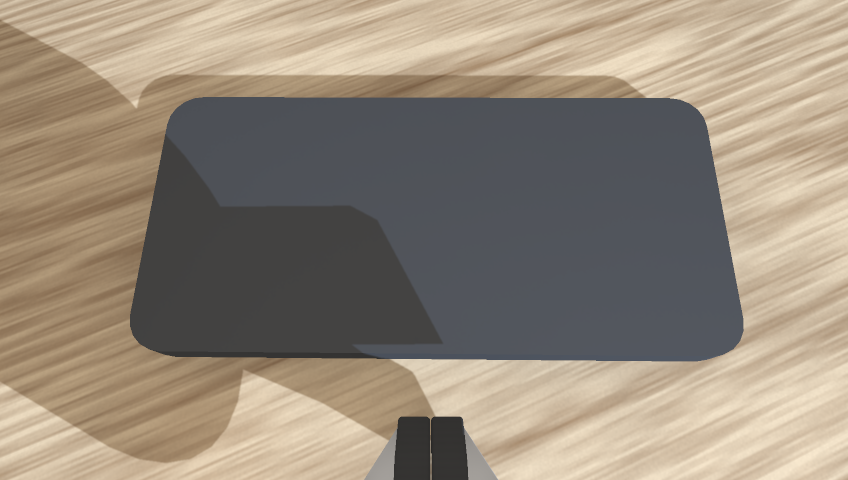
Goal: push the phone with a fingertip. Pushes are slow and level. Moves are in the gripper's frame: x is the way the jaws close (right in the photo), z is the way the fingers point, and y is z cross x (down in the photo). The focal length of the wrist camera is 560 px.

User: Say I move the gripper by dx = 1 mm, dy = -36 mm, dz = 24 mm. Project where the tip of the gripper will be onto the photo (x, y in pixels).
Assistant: (434, 255)

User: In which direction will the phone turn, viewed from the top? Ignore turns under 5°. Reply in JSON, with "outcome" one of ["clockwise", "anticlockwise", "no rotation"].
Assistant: {"outcome": "no rotation"}
